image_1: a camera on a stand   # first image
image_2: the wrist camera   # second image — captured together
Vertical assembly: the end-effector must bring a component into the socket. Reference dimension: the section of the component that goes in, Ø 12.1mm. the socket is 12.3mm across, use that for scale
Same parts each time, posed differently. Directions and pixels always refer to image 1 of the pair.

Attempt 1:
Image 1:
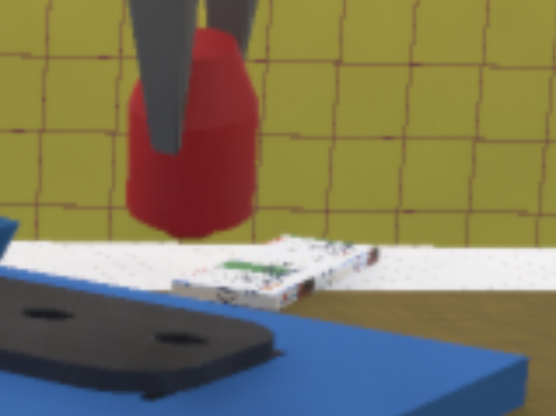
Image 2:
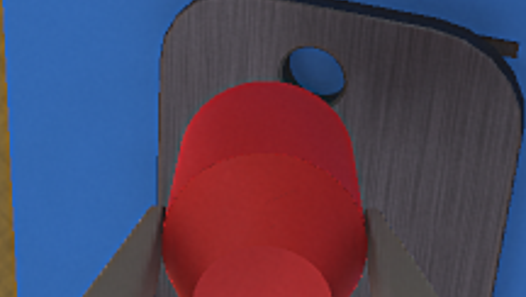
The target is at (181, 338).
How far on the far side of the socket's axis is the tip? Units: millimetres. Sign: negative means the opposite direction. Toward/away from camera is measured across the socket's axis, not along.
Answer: 0.0

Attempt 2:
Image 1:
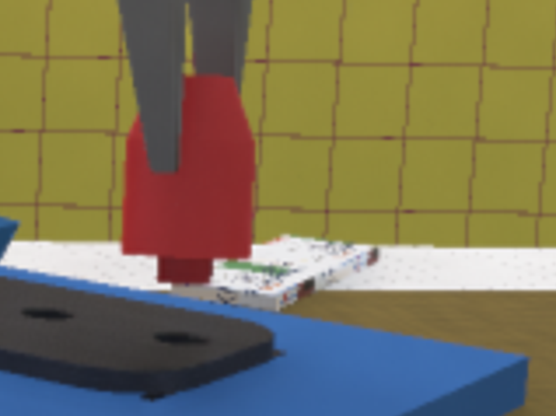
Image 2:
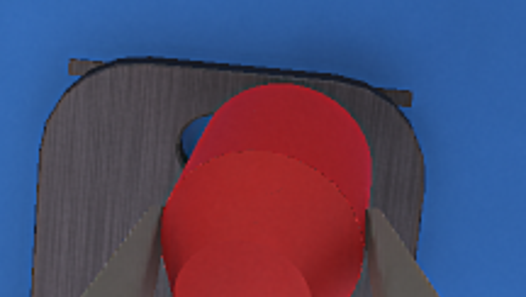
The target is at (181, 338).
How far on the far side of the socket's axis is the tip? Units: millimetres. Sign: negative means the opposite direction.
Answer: -14.8

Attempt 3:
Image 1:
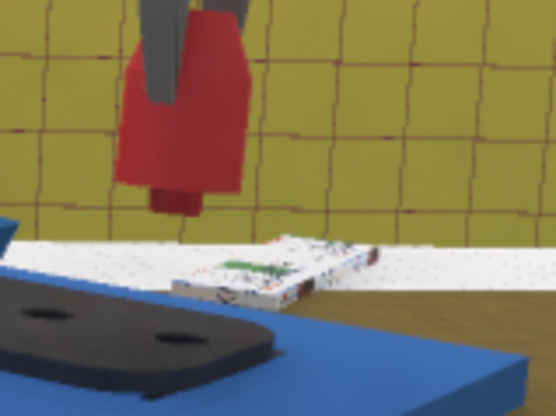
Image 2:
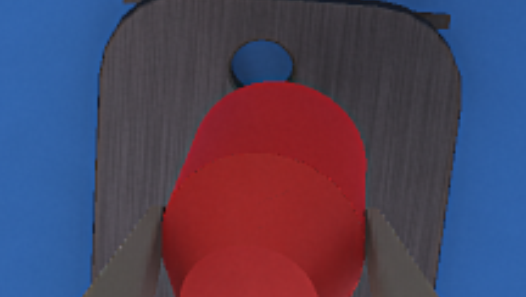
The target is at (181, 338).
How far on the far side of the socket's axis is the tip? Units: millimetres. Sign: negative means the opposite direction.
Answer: -2.7
